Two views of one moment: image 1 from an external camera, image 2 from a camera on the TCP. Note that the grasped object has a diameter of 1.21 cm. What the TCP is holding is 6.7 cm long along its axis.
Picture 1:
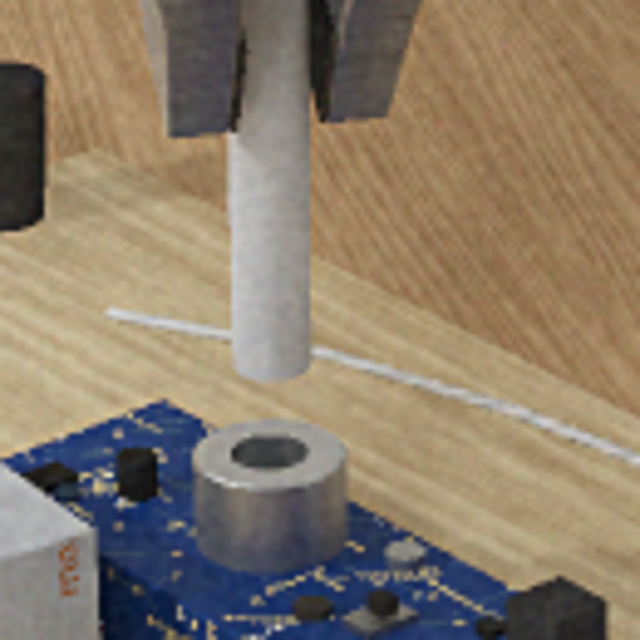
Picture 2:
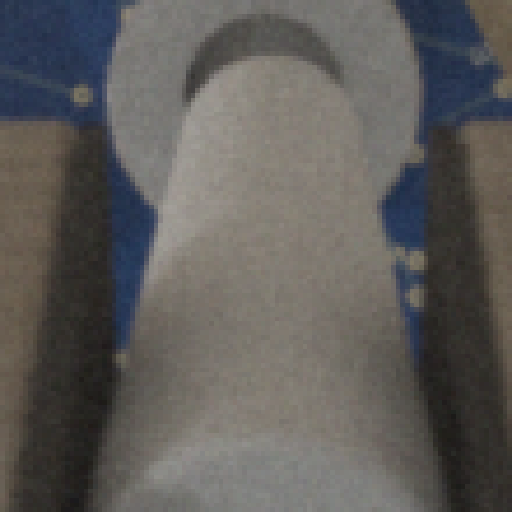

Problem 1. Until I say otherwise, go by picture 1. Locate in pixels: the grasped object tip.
(272, 362)
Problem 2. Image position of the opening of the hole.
(269, 452)
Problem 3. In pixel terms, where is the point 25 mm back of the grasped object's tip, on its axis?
(270, 216)
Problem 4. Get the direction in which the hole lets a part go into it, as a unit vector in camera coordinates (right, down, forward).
[0.04, 0.87, 0.50]
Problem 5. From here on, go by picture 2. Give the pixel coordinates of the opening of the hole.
(264, 94)
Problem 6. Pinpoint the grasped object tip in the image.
(271, 145)
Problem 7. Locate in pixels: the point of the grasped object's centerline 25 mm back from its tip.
(270, 247)
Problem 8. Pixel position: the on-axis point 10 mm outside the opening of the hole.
(264, 114)
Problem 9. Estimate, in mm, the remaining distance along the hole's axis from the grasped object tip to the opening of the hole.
15.9 mm
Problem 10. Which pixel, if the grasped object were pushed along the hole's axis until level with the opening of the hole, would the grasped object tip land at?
(270, 110)
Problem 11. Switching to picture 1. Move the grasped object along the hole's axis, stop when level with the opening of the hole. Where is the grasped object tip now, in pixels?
(274, 455)
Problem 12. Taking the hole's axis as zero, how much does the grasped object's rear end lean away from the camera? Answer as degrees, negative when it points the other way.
-2.8
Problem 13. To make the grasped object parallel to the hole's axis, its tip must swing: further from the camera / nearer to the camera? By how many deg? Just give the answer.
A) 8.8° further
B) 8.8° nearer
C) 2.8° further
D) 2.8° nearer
D
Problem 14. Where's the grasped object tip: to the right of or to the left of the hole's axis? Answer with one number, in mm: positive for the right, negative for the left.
+0.7
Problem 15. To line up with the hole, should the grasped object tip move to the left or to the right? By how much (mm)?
0.7 mm left
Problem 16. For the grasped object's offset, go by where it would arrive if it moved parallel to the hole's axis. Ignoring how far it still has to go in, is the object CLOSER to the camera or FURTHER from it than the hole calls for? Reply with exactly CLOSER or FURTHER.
CLOSER
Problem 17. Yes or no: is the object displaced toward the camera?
Yes
